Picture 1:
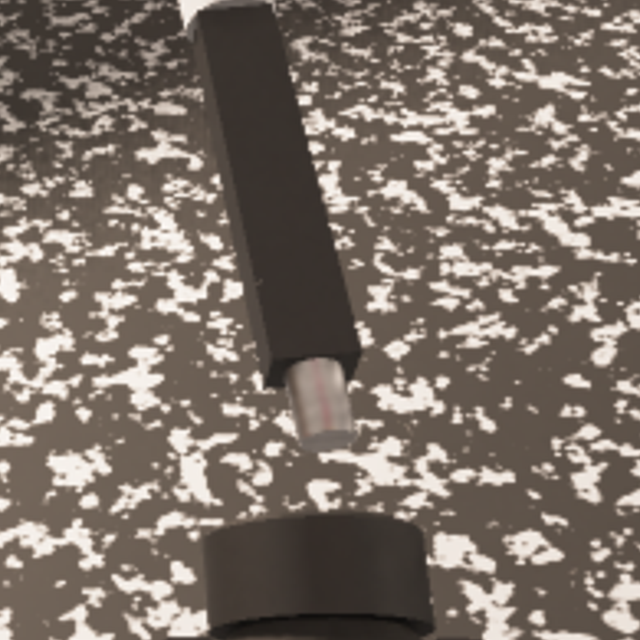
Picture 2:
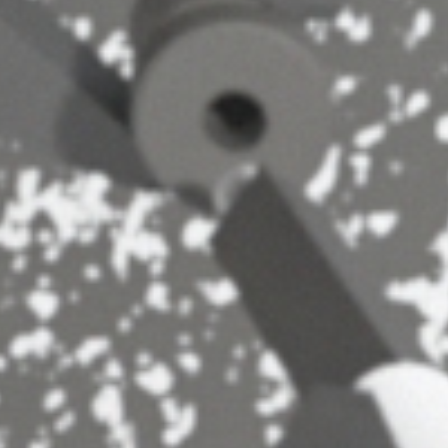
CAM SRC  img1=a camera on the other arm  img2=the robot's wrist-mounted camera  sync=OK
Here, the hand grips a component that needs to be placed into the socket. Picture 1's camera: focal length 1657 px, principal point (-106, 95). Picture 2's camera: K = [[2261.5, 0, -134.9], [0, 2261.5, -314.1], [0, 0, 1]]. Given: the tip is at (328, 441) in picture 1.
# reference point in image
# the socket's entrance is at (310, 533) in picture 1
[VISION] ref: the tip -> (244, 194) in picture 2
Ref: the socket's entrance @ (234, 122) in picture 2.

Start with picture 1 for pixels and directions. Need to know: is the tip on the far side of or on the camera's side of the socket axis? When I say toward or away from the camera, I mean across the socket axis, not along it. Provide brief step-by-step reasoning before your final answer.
Picture 1: tip at (328, 441), socket at (310, 533)
Picture 2: tip at (244, 194), socket at (234, 122)
Let g be the gap along the axis, d the offset away from picture 1's camera, and s the offset to the right in picture 1
s ≈ 1.8 mm
In picture 1 it looks 6.1 mm out along the axis: 0.98 g - 0.2 d = 6.1
In picture 2 it looks 4.8 mm out along the axis: 0.31 g + 0.8 d + 0.52 s = 4.8
Solving: g = 6.7 mm, d = 2.2 mm
=> Far side

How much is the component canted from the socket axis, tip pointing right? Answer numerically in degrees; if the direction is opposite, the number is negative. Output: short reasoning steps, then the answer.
Tip at (328, 441)
30 mm back along its center line: (246, 87)
If it were straight, that would be at (288, 58)
The difference has a component of 45.3 px left
At about 13.06 px/mm, that's 45.3 / 13.06 = 3.5 mm
Its tail end leans asin(3.5 / 30) = 7° that way, so its tip points right
=> 7

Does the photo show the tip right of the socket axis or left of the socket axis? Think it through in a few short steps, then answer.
Tip at (328, 441), socket at (310, 533)
Gap along the axis ≈ 6.7 mm
Pushed straight in, it lands at (338, 539)
Its miss has a component of 27.2 px right
Scale that way ≈ 15.35 px/mm
Offset = 27.2 / 15.35 = 1.8 mm
=> Right

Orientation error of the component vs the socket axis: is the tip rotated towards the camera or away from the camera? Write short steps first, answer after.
Tip at (328, 441)
30 mm back along its center line: (246, 87)
If it were straight, that would be at (288, 58)
The difference has a component of 19.7 px away from the camera
At about 5.76 px/mm, that's 19.7 / 5.76 = 3.4 mm
Its tail end leans asin(3.4 / 30) = 7° that way, so its tip points towards the camera
=> Towards

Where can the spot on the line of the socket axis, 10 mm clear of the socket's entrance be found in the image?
(296, 387)

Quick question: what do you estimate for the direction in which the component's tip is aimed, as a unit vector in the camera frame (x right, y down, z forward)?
[0.07, 0.82, -0.57]

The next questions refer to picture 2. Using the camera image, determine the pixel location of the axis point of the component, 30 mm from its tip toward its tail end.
(369, 383)

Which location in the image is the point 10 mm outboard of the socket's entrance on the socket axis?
(243, 169)

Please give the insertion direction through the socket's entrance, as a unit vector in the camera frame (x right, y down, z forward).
[0.10, -0.12, 0.99]

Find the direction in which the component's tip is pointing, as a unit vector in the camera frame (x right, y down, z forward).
[-0.06, -0.12, 0.99]

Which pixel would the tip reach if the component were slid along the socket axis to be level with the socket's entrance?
(238, 162)

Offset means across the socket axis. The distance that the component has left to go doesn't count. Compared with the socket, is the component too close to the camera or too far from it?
Too far
